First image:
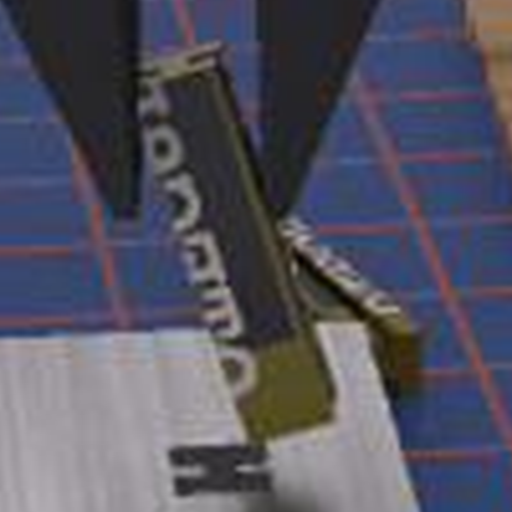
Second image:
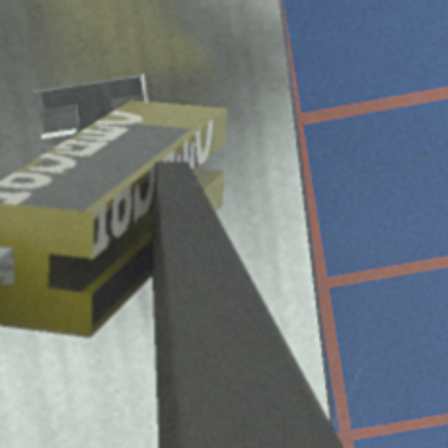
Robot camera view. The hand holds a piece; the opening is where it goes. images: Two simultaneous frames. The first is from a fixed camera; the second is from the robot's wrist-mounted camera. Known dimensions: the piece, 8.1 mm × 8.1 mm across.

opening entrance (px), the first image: [221, 468]
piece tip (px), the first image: [294, 419]
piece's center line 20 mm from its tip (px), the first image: [227, 221]
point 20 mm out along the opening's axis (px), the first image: [222, 275]
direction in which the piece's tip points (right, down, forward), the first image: [0.34, 0.89, 0.30]
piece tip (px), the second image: [177, 152]
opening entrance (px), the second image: [96, 135]
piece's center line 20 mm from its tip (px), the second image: [104, 210]
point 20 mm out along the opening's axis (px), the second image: [100, 225]
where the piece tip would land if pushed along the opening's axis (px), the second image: [173, 131]
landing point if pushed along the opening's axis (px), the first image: [293, 469]
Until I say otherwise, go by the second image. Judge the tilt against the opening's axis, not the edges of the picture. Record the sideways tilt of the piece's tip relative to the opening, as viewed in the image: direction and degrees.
Right, 18°
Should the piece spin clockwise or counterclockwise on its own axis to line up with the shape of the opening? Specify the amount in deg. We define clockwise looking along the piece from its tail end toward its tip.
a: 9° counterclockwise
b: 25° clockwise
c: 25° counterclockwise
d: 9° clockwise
a
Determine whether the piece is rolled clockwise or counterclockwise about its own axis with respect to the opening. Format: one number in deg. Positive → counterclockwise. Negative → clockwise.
-9
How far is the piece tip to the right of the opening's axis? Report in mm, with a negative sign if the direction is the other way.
+6.6
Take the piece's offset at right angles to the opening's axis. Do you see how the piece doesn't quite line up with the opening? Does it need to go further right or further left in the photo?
It needs to go further left.
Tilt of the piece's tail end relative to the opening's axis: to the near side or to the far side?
near side
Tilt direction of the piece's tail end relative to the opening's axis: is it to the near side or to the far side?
near side
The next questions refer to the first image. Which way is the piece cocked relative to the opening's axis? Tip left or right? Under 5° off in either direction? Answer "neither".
right
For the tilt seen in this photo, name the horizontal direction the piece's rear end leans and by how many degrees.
Left, 18°
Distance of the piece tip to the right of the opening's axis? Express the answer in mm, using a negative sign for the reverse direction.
+6.6
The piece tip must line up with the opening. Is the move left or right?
left
